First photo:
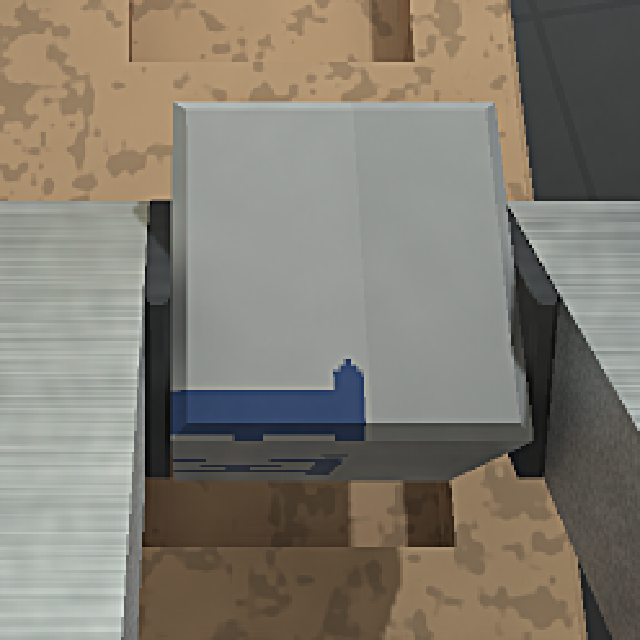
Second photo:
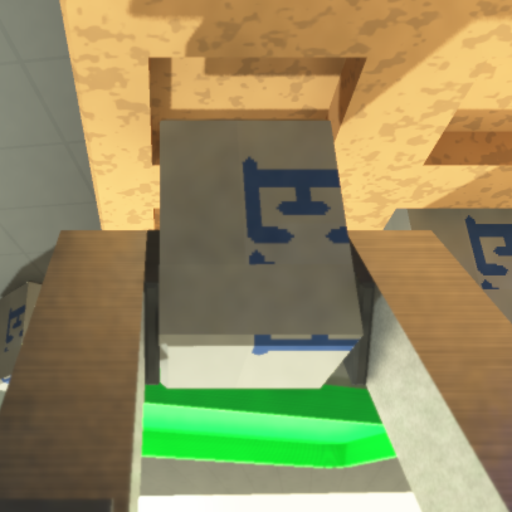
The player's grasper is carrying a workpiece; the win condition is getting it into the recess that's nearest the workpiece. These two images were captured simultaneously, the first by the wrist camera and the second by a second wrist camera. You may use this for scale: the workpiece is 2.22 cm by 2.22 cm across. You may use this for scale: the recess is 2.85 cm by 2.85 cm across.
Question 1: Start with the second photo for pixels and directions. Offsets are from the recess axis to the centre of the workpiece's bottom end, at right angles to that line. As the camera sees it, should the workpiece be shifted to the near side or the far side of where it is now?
the near side
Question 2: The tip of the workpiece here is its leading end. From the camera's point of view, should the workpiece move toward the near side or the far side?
Toward the near side.
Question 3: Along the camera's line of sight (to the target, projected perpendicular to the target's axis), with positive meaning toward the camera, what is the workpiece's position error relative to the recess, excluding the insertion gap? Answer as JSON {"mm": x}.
{"mm": -1.3}
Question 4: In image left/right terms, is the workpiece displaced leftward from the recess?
Yes
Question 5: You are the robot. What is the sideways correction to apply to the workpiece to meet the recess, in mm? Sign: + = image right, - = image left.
+1.8 mm
